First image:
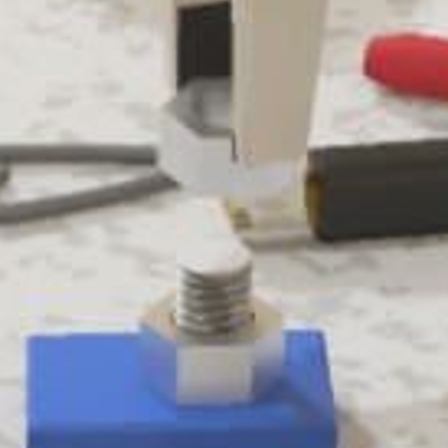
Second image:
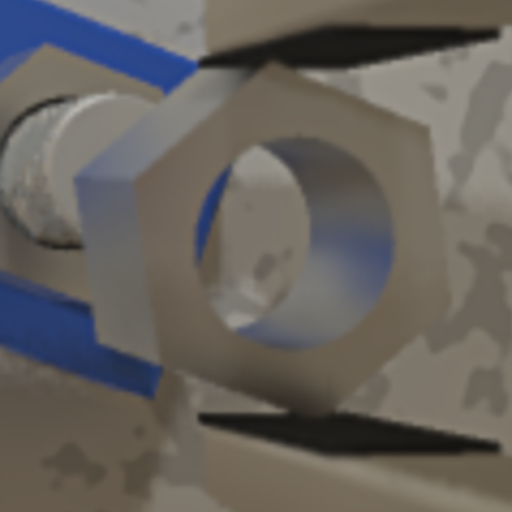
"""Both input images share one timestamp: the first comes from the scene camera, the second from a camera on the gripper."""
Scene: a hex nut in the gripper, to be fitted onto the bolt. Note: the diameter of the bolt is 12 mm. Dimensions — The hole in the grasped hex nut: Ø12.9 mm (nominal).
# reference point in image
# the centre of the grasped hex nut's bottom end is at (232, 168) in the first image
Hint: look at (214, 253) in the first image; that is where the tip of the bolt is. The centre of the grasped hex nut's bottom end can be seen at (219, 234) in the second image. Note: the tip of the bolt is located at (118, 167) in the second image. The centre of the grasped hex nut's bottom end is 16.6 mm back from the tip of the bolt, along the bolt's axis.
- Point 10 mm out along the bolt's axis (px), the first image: (216, 194)
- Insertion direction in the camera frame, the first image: [-0.08, 0.94, 0.34]
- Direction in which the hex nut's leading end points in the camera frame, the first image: [-0.11, 0.91, 0.39]
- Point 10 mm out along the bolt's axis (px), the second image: (173, 161)
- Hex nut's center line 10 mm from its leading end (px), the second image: (294, 243)
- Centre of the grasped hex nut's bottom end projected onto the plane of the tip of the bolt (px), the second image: (121, 235)
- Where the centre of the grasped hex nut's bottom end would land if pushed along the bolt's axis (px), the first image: (229, 267)

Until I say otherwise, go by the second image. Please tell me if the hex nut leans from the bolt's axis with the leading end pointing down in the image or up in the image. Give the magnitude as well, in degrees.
3.4 degrees up

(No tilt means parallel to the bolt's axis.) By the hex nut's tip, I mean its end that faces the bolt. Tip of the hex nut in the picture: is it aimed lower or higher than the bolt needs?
higher

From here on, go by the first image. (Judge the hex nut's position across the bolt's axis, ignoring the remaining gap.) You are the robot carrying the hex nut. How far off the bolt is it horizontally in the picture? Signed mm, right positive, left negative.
+2.3 mm

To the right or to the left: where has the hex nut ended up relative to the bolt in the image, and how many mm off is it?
To the right, 2.3 mm
